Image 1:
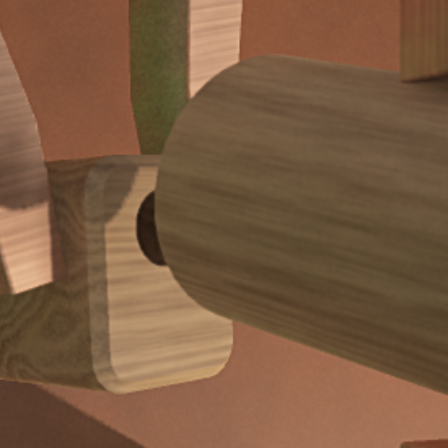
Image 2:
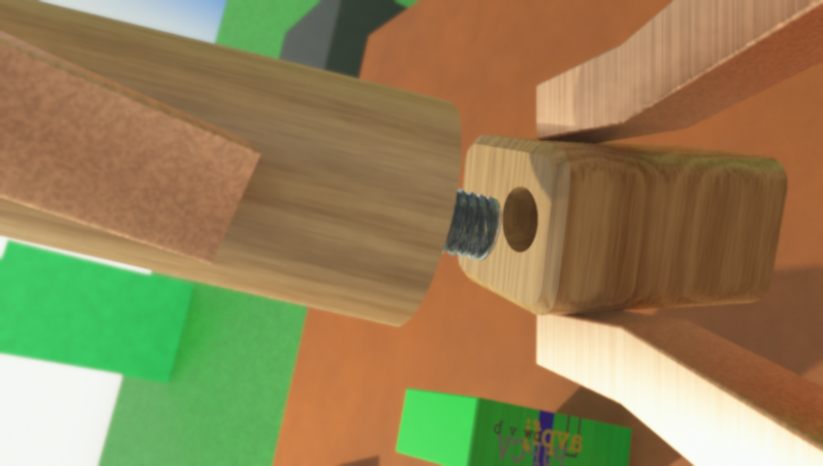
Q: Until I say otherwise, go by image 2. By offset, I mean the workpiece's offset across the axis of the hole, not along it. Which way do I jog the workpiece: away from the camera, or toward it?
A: away

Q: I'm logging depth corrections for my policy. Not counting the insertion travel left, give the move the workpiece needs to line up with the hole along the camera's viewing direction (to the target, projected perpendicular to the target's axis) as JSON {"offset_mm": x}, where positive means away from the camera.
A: {"offset_mm": 6.2}

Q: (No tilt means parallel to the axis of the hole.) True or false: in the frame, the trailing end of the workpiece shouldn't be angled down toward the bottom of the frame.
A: False

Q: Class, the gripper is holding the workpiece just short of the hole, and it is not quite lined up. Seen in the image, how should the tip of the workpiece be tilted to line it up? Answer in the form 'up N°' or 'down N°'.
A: up 13°

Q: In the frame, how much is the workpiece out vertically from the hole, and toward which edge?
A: 1.6 mm, toward the bottom edge

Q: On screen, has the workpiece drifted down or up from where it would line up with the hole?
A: Down

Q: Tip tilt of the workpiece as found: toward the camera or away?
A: As found, the tip is tilted 9° toward the camera.

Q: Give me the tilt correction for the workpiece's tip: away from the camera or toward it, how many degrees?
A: Away from the camera, 9°
